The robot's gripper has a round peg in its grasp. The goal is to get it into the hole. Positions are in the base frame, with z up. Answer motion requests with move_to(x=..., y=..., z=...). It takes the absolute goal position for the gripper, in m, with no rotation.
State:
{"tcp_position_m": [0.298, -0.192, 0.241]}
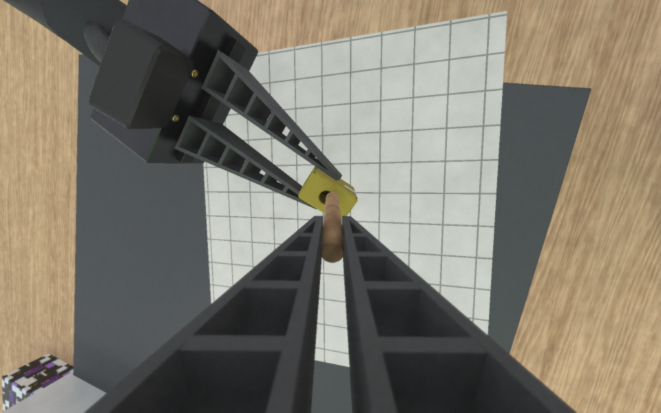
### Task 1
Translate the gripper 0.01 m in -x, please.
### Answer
move_to(x=0.288, y=-0.192, z=0.241)
